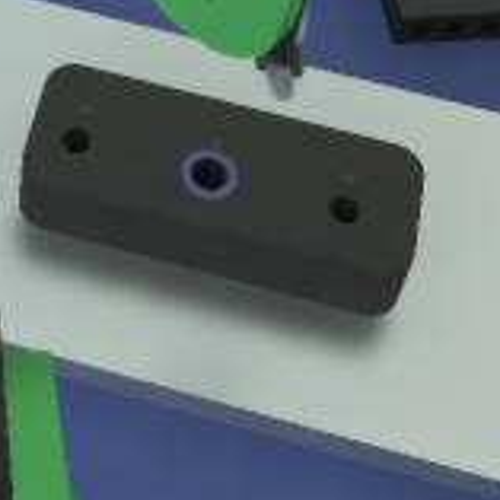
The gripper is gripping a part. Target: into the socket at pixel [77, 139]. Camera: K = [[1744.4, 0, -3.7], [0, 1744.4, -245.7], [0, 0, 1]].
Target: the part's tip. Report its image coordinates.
(282, 87)
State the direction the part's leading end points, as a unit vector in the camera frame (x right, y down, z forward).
[0.17, 0.53, 0.83]
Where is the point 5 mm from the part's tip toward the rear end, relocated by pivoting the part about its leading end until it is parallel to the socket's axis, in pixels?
(288, 66)
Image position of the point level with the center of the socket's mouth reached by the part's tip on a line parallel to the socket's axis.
(253, 200)
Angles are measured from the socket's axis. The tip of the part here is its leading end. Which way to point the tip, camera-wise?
Toward the camera.
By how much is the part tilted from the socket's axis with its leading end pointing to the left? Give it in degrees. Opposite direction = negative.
-8.7
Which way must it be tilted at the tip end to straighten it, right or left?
left
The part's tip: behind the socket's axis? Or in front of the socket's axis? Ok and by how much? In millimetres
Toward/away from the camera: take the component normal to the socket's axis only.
in front, 4 mm
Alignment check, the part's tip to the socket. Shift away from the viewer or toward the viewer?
away
